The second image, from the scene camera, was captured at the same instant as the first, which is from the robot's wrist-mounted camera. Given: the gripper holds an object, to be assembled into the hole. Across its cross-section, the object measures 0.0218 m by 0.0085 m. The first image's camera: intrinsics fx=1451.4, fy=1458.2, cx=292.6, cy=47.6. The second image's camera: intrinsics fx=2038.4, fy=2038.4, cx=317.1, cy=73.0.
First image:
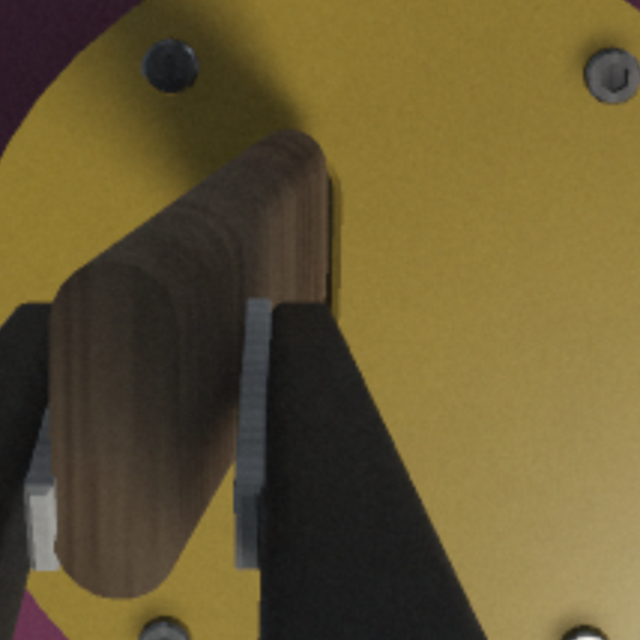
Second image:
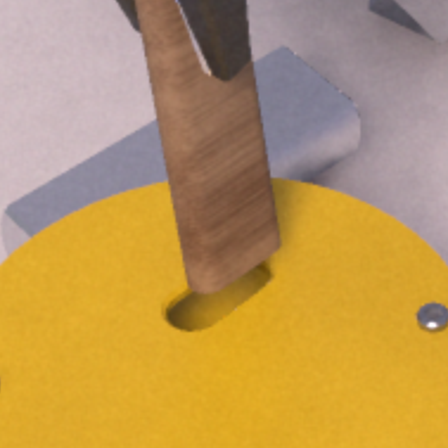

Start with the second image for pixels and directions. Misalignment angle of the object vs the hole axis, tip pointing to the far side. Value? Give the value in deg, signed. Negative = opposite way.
-9
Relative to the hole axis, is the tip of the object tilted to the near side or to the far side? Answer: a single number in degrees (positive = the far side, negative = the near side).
-9
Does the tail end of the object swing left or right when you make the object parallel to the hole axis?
right
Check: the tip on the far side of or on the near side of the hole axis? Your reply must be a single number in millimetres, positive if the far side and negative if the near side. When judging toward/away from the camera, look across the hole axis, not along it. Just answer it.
+2.5
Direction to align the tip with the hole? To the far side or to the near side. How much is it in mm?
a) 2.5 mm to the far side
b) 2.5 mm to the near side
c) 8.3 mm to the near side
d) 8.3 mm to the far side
b
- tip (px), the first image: (288, 226)
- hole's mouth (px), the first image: (286, 254)
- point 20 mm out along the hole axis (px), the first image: (284, 306)
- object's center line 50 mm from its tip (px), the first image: (186, 346)
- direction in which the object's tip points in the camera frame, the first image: [0.16, -0.06, 0.99]
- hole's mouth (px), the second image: (219, 288)
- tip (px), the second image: (234, 262)
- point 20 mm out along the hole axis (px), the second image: (210, 212)
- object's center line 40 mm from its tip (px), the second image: (204, 85)
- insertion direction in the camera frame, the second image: [0.05, 0.78, 0.63]
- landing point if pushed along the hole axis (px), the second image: (236, 277)
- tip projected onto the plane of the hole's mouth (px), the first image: (289, 218)
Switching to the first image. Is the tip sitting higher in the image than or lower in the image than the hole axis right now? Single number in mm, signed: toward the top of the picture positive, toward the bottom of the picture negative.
+4.3
